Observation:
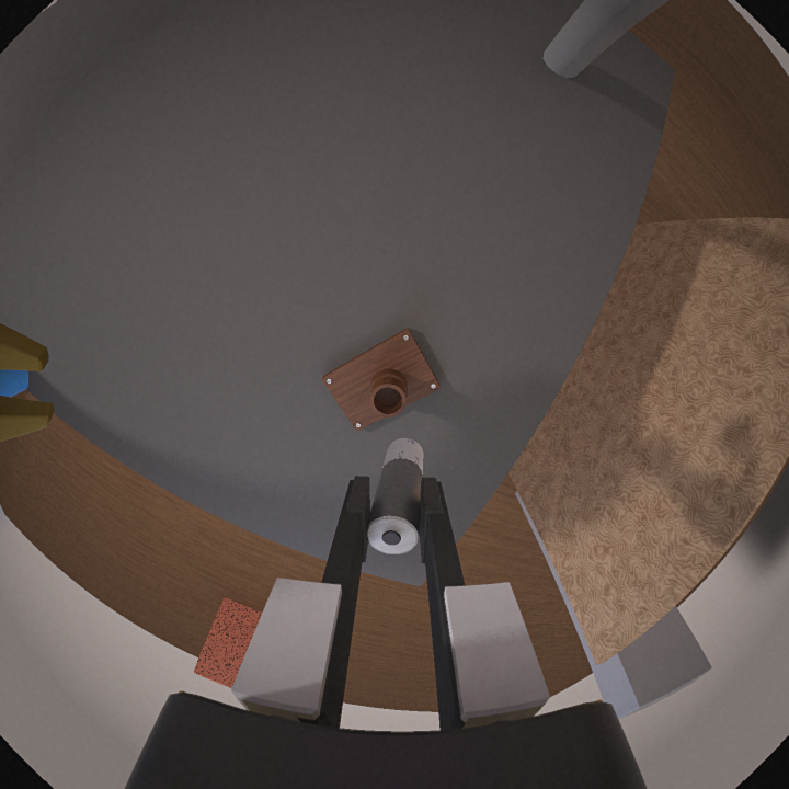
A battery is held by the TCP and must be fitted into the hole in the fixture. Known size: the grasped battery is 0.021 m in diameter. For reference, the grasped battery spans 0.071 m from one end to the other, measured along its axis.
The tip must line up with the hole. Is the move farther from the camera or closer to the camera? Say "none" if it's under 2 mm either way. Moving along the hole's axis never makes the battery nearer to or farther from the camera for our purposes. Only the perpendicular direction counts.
none
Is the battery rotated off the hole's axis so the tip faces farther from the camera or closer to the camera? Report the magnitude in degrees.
Farther, 3°
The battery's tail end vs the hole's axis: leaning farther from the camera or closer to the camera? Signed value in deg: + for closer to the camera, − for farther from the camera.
3
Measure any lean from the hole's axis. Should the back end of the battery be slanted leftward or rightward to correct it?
It should be slanted rightward.
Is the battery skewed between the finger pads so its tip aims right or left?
Right
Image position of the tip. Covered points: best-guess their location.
(405,454)
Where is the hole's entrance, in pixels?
(387,401)
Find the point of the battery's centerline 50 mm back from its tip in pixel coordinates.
(396,506)
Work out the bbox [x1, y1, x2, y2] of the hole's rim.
[373, 387, 402, 414]
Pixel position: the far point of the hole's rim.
(387,414)
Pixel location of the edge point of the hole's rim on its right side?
(402,401)
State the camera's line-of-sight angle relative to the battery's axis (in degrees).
28°
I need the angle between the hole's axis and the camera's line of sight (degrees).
22°
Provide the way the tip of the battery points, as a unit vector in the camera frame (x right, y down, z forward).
[0.10, -0.30, 0.95]
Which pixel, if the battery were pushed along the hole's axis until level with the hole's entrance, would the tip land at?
(402,400)
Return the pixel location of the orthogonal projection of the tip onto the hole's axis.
(384,455)
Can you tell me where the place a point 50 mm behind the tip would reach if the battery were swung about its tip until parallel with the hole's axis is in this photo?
(407,512)
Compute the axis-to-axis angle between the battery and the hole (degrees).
7°
